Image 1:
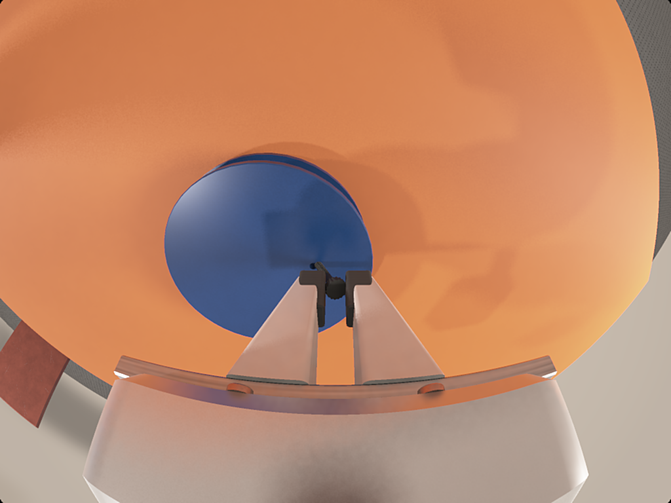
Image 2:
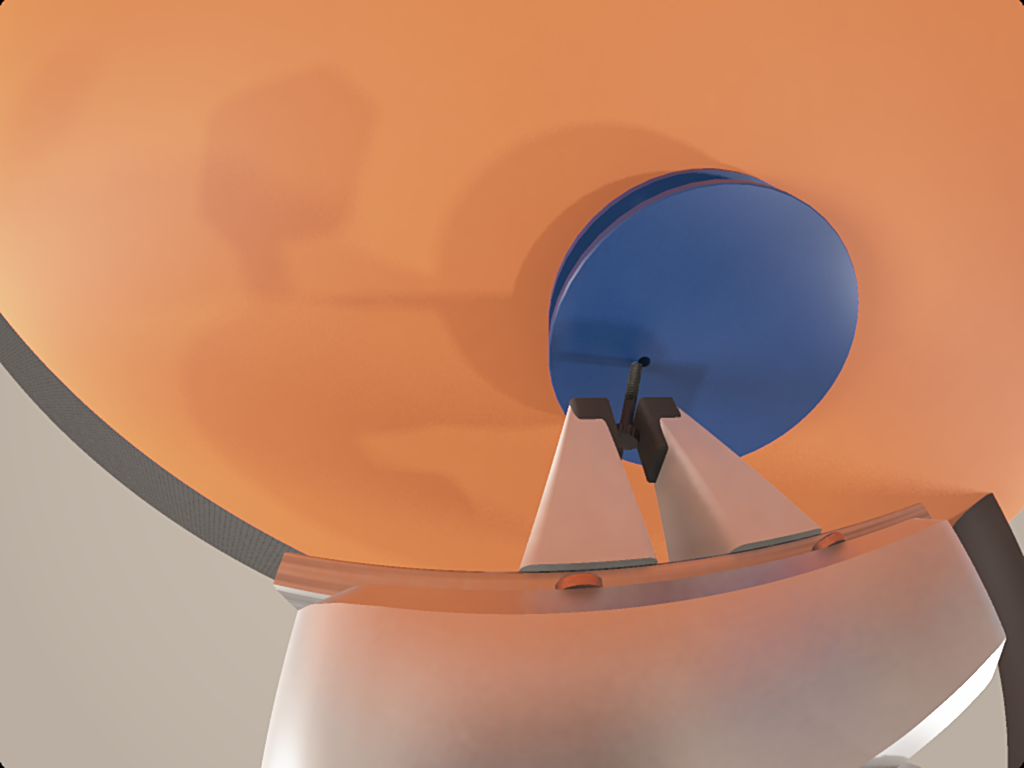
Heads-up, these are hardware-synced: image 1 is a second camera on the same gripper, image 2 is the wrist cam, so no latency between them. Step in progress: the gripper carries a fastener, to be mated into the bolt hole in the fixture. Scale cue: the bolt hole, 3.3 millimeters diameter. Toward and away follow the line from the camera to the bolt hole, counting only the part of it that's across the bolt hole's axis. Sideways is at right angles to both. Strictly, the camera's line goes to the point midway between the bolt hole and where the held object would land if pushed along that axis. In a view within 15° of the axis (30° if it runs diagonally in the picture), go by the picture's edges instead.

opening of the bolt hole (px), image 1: [313, 266]
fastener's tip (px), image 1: [318, 264]
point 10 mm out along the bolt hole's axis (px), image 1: [313, 282]
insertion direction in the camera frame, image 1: [-0.08, -0.54, 0.84]
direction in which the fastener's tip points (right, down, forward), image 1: [-0.32, -0.31, 0.89]
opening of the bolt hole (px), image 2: [644, 361]
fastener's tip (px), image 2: [636, 366]
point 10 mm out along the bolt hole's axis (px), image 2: [652, 388]
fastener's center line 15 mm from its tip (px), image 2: [627, 415]
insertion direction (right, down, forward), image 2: [0.08, -0.64, 0.77]
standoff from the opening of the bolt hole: 0.6 mm
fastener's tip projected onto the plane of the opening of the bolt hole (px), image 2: [636, 364]
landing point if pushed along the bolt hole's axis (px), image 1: [318, 263]
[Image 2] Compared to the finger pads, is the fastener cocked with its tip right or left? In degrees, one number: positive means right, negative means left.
19
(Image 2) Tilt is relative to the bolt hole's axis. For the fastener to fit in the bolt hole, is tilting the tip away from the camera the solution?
Yes
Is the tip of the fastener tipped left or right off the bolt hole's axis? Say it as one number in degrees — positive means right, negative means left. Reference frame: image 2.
19
